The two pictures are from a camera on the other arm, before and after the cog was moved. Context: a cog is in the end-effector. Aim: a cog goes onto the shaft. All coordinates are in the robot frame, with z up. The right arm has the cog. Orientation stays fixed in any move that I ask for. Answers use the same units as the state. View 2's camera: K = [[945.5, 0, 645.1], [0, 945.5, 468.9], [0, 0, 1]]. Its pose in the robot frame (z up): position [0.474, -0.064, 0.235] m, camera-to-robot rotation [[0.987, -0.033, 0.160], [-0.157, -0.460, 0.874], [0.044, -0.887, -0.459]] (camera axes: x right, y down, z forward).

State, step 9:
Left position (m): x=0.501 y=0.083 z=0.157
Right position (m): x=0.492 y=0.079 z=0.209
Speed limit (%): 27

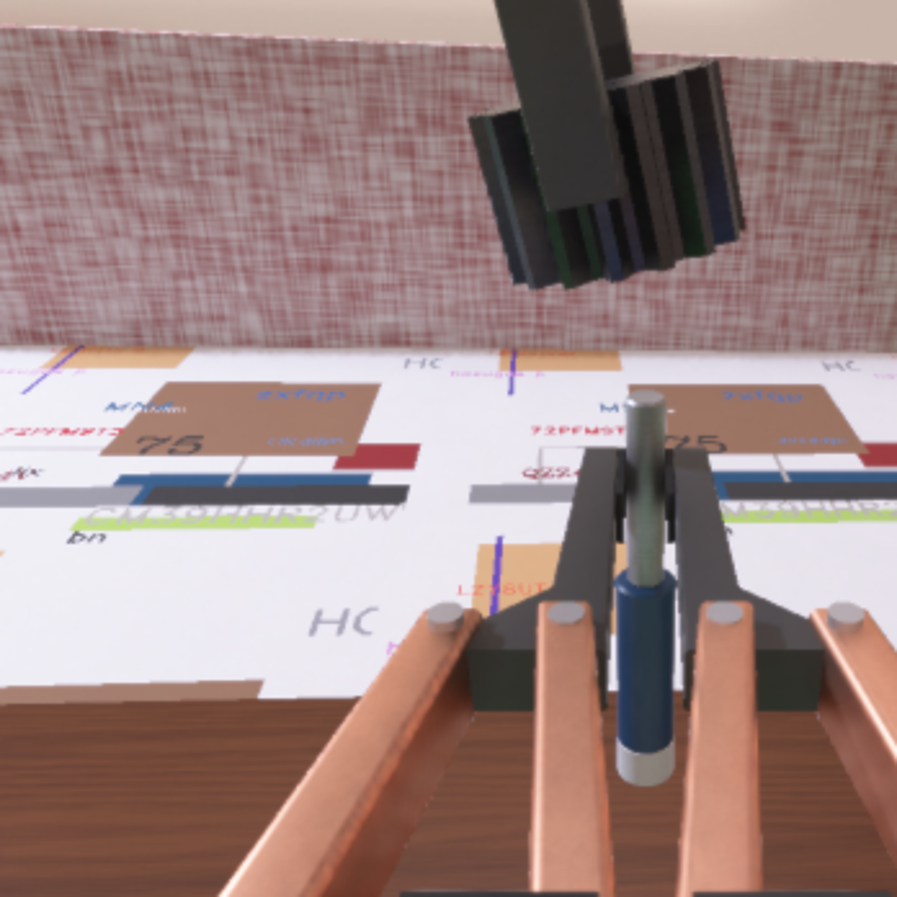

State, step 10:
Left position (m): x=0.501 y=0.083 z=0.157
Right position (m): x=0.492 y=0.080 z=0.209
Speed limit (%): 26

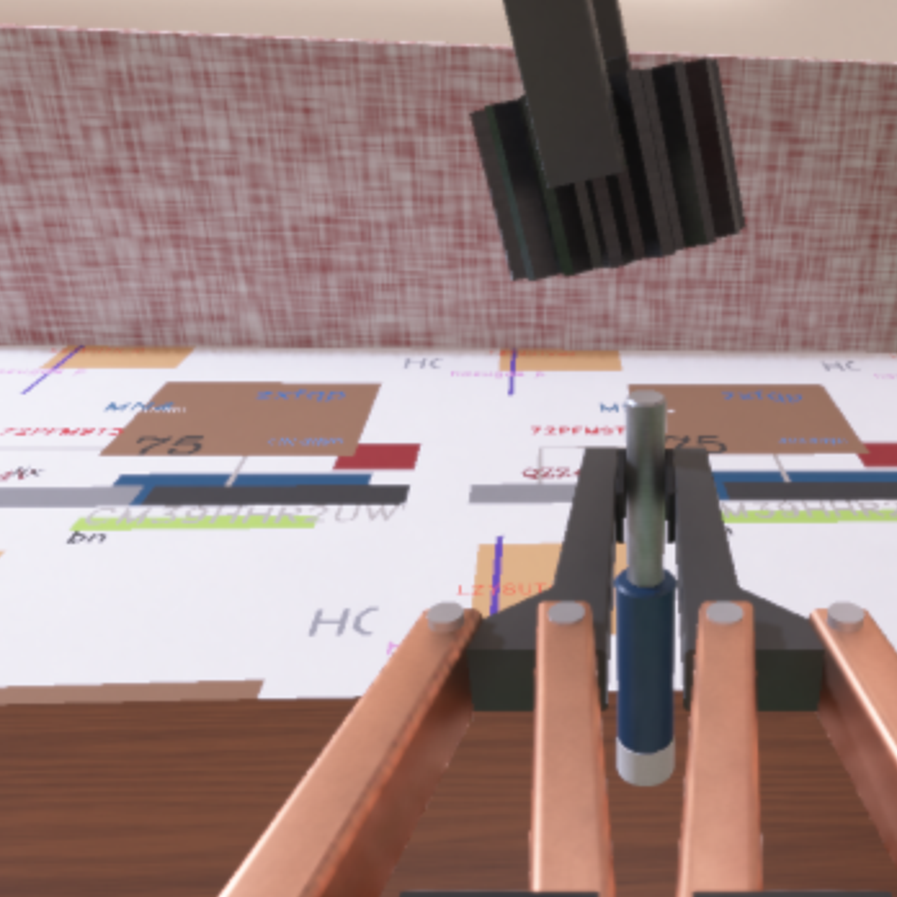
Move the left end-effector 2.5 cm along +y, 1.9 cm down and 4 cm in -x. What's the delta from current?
x=-0.040 y=0.025 z=-0.019
